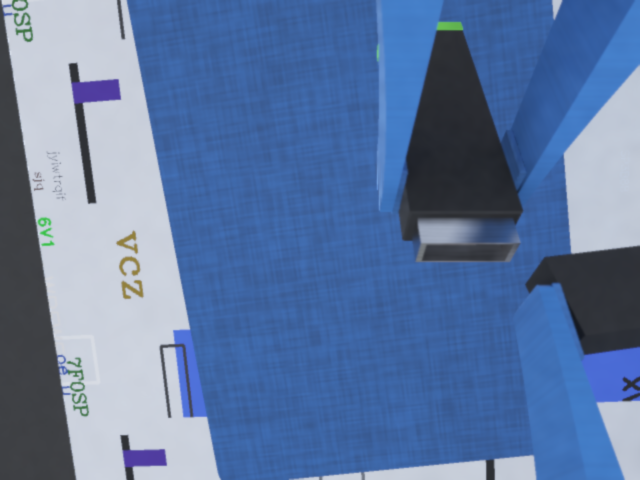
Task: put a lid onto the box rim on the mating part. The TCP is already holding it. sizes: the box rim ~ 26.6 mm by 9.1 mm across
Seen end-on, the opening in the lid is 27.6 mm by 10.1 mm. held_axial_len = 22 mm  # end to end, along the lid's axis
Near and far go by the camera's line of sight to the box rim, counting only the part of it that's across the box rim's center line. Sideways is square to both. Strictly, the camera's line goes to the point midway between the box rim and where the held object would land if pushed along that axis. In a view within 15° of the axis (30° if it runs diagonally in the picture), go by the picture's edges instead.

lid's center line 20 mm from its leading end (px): (625, 330)
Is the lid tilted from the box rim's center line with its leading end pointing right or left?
left
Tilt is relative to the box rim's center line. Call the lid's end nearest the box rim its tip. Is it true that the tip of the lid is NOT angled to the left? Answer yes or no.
no
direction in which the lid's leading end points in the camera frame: [-0.15, -0.79, 0.59]
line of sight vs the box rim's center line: 57 degrees
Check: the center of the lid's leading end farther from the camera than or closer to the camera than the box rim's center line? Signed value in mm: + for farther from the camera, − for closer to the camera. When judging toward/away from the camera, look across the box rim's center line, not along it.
17.1
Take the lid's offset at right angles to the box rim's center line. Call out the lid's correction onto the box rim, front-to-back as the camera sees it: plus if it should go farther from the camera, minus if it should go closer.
-17.1 mm
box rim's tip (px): (466, 252)
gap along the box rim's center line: 2.5 mm
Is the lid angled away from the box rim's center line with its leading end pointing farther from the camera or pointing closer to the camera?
closer
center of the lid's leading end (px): (587, 264)
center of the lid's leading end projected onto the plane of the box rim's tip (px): (584, 256)
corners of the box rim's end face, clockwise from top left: (421, 243), (520, 243), (509, 261), (415, 261)
